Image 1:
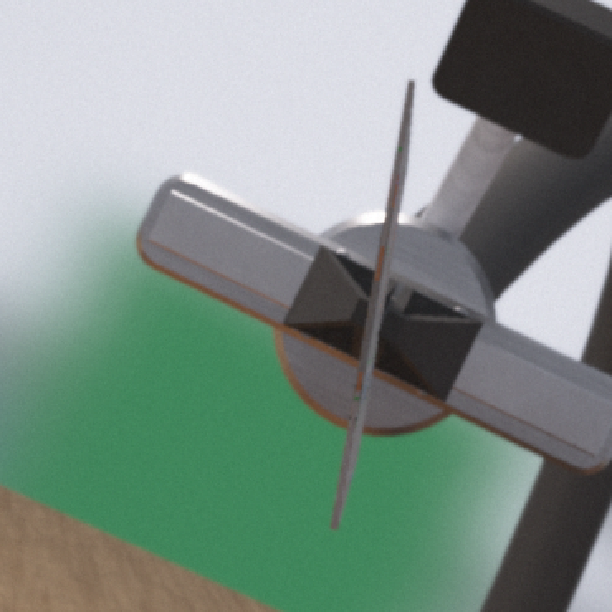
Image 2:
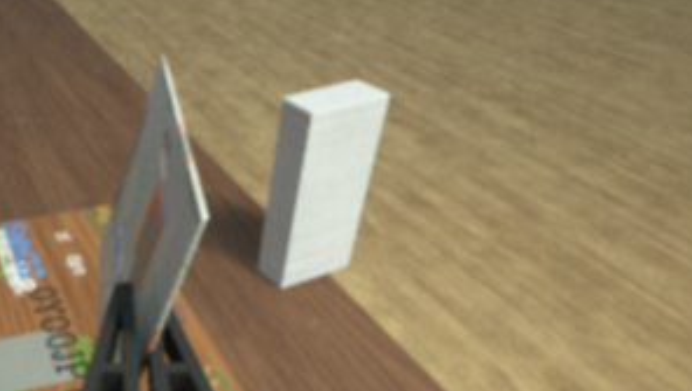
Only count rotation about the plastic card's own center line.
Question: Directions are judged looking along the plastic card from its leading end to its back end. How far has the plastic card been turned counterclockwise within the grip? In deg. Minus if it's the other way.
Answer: +16.0
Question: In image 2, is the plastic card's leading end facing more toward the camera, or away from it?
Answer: Away
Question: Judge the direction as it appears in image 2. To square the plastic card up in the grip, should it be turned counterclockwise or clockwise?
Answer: Counterclockwise
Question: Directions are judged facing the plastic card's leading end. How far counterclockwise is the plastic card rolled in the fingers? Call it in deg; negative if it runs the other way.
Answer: +16.0
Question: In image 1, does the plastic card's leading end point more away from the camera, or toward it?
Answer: Toward
